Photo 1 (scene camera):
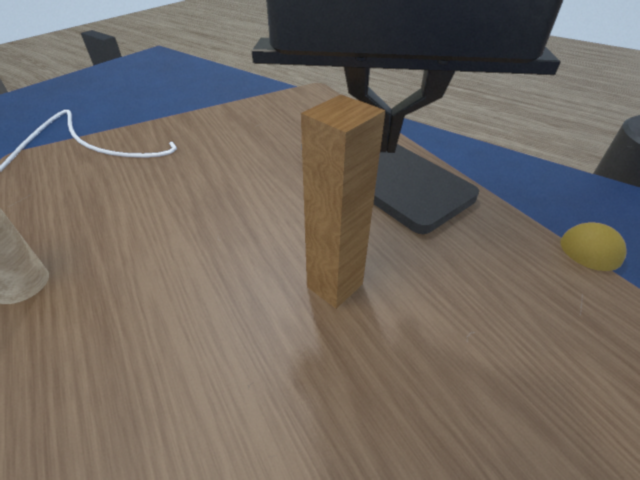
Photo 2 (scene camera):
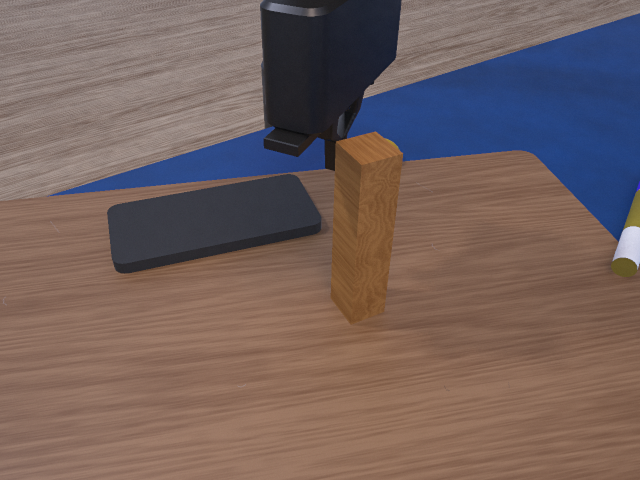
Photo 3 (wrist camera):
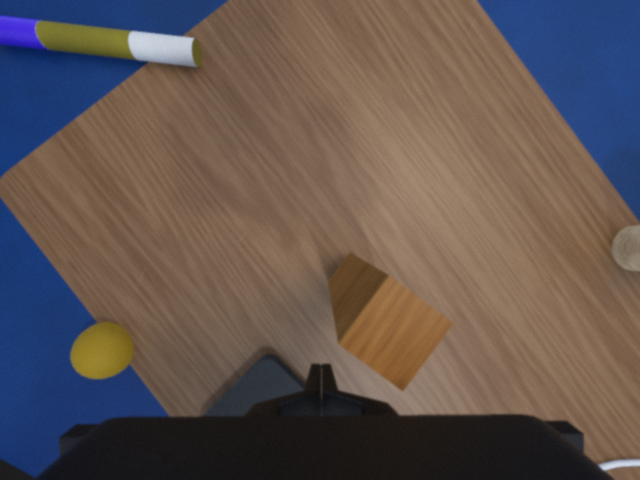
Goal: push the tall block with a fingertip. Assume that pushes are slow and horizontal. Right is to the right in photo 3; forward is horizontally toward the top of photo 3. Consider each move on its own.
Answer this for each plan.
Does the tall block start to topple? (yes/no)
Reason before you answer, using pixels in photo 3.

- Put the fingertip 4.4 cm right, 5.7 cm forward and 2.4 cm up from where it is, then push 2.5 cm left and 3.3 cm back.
Center of mass: (365, 294)
Path: (454, 238) to (378, 338)
The push is 10.7 cm up, and the edge of the base is 1.3 cm past the center of mass.
Tipping takes table friction over about 0.1, and most tables have more.
Answer: yes

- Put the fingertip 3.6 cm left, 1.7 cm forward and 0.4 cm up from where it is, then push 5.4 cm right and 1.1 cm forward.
Center of mass: (365, 294)
Path: (231, 338) to (368, 310)
The push is 8.7 cm up, and the edge of the base is 1.8 cm past the center of mass.
Tipping takes table friction over about 0.2, and most tables have more.
Answer: yes
